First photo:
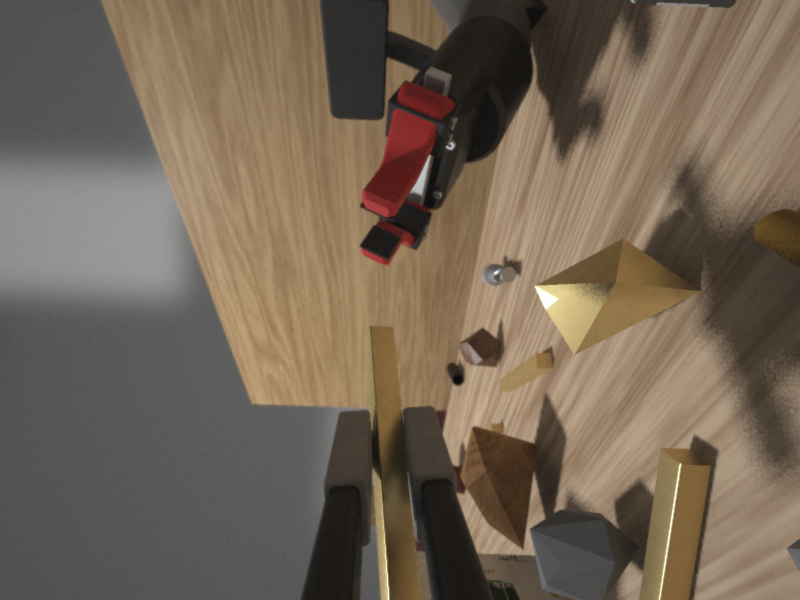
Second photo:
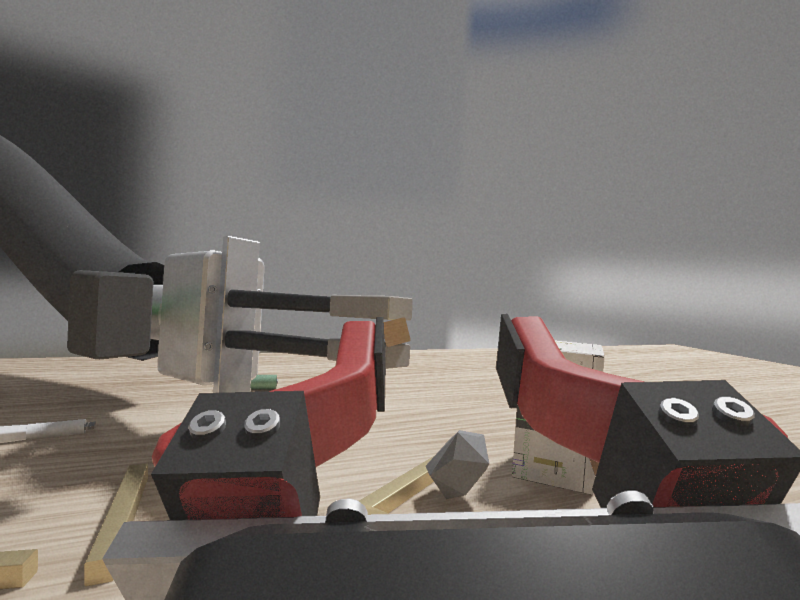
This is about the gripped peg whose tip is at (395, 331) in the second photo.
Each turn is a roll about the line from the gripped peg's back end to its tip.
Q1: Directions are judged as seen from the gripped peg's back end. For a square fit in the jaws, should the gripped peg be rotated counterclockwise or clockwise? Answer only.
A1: counterclockwise
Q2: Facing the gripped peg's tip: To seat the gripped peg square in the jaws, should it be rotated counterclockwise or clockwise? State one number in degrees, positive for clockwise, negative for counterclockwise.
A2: +17
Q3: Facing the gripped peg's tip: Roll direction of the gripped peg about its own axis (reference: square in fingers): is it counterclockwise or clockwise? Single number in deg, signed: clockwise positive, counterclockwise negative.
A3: -17
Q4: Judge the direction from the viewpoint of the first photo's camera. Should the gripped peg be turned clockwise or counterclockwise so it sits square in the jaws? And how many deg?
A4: counterclockwise, 17°
